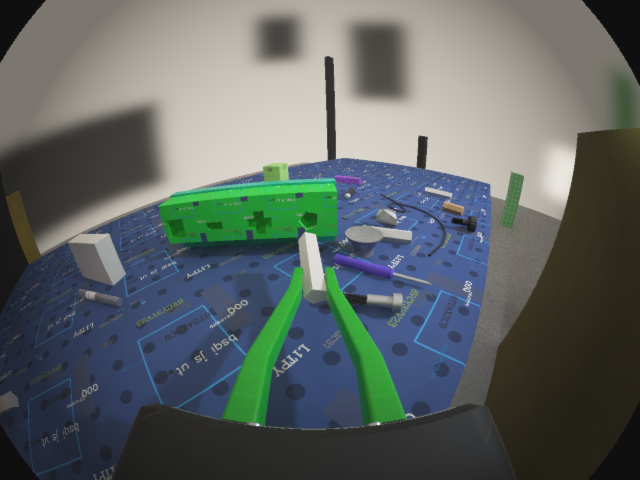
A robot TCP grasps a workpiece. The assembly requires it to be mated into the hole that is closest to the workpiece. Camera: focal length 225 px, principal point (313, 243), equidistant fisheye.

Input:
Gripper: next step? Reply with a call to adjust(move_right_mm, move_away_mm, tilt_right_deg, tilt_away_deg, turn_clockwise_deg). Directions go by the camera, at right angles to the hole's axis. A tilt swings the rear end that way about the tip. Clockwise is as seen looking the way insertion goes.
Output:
adjust(1.5, -2.7, -5, -10, -2)

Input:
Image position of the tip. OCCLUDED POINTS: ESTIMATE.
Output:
(307, 239)

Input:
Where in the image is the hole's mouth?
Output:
(309, 220)

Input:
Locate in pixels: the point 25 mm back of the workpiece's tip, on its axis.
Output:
(310, 258)

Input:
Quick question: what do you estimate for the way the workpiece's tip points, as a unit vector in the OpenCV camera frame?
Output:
[-0.11, -0.61, 0.78]

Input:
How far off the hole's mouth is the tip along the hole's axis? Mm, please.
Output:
Can't tell exactly from this far: roughly 20 to 44 mm. A closer look would help.

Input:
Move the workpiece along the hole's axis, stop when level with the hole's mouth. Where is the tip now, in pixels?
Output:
(307, 223)

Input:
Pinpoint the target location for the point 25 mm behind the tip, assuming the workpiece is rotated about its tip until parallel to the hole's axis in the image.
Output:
(308, 254)

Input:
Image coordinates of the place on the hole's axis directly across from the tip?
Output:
(309, 236)

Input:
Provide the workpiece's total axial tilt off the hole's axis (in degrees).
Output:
11
